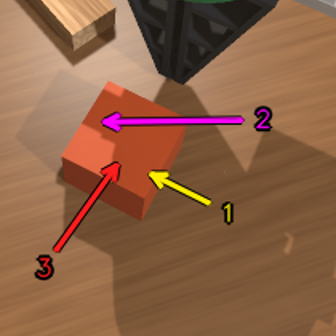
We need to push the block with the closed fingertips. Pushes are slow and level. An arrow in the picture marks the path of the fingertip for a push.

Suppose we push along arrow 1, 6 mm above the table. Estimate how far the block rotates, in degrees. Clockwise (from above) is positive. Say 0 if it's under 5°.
0

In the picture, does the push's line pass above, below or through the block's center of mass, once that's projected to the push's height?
Through it

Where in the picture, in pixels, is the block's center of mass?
[124, 151]

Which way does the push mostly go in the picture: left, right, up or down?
left
